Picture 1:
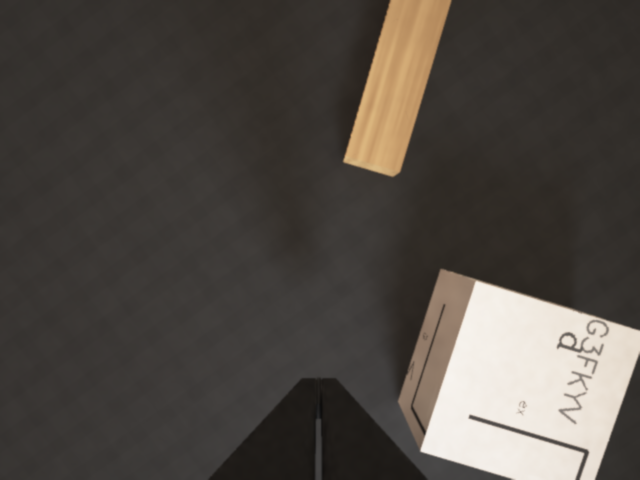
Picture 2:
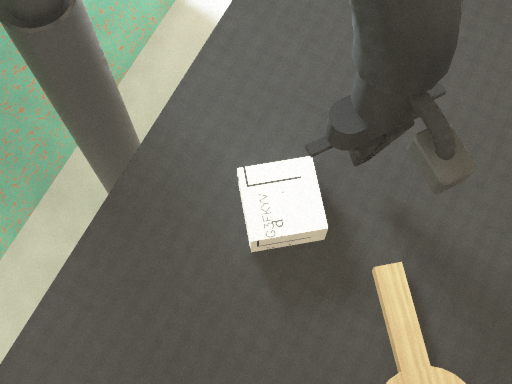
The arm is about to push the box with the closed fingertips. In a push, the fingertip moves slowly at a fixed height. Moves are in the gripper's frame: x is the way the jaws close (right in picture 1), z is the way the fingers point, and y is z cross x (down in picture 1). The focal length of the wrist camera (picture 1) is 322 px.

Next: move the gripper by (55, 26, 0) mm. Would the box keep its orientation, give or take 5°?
No.
